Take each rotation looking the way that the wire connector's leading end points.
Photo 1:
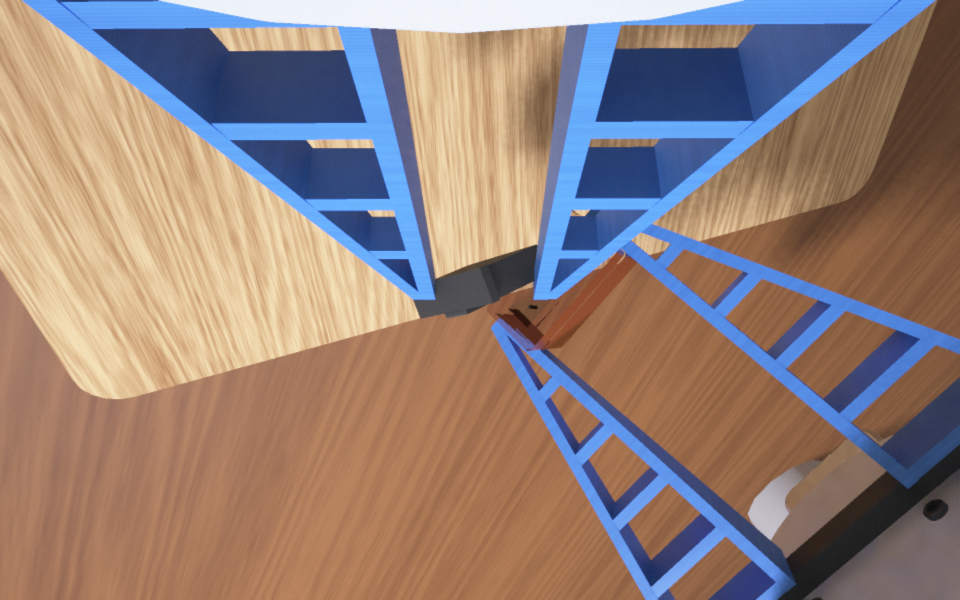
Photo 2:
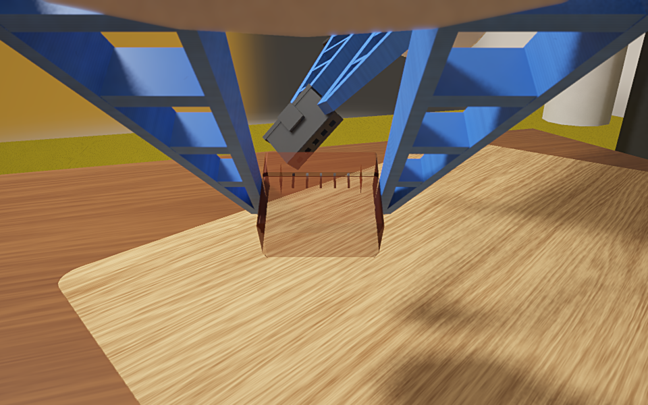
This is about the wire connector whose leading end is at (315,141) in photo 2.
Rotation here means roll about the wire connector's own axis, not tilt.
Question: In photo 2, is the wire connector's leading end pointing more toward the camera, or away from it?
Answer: toward

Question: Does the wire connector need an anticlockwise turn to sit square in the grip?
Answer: no

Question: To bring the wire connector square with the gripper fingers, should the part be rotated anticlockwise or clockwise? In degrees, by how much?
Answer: 29.0° clockwise
